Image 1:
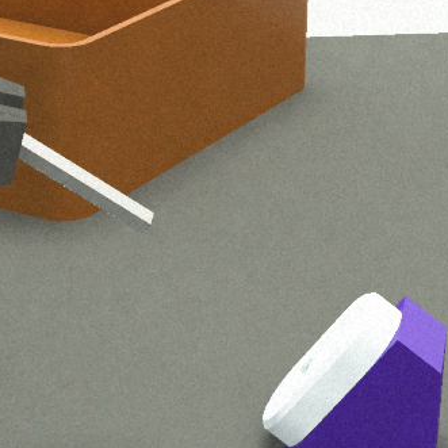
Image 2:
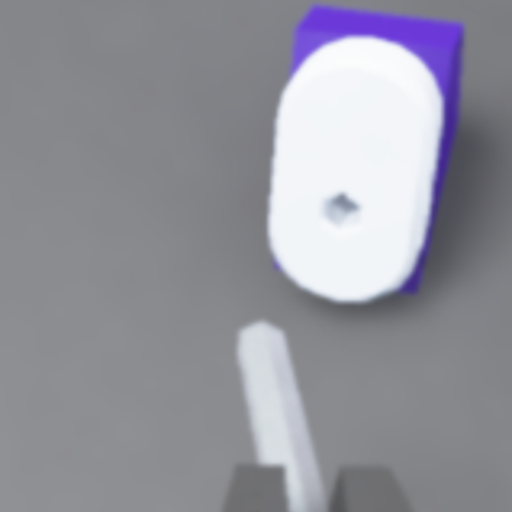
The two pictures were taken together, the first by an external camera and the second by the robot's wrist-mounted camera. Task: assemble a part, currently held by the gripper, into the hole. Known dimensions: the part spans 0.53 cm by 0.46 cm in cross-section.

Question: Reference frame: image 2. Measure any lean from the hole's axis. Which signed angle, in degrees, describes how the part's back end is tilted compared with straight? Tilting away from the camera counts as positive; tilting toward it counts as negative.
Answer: -10.1°
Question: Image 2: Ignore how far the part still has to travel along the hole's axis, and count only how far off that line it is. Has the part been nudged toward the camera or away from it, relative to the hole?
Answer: Toward it
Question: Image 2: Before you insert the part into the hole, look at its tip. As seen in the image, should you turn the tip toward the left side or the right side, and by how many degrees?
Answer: The right side, 18.4 degrees
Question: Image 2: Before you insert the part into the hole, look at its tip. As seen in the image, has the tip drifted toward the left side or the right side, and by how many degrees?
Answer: The left side, 18.4 degrees
